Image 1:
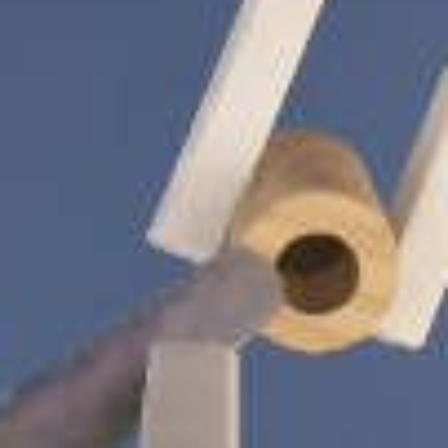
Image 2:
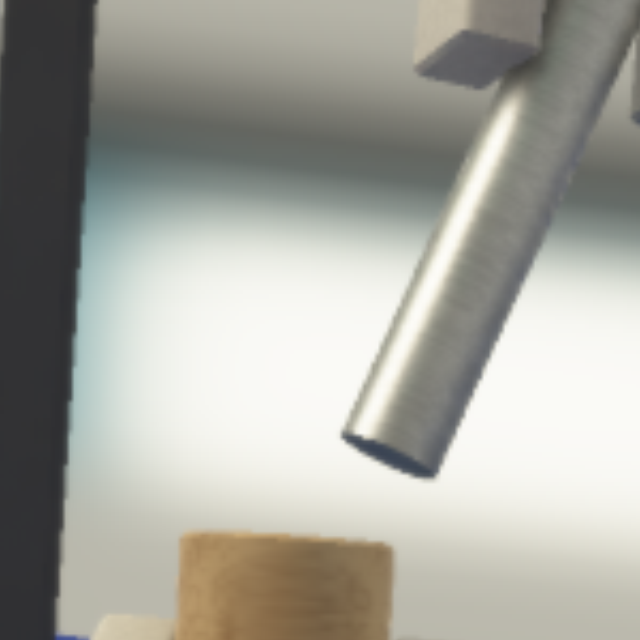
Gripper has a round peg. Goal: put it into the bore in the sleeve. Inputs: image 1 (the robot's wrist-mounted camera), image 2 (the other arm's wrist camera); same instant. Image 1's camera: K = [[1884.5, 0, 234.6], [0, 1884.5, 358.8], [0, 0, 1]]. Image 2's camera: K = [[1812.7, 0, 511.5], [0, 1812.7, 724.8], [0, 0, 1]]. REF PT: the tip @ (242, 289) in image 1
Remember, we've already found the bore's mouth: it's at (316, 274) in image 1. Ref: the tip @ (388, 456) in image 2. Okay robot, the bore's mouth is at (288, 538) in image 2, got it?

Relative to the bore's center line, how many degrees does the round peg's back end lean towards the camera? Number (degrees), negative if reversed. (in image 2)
-6

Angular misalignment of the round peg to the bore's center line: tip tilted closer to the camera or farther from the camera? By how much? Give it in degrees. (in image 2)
closer, 6 degrees

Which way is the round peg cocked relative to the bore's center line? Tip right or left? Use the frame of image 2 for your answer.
left

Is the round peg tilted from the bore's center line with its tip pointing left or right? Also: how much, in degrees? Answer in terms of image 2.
left, 21 degrees

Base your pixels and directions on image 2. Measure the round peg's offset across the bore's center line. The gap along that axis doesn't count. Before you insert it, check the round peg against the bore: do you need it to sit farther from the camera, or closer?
Closer

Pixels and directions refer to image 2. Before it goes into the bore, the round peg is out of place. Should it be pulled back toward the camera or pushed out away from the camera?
Pulled back
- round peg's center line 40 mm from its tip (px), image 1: (76, 412)
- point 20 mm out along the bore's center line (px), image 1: (333, 339)
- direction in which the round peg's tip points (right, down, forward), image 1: [0.33, -0.28, 0.90]
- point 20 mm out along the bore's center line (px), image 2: (301, 288)
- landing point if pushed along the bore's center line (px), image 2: (383, 545)
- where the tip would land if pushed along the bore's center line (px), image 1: (239, 267)
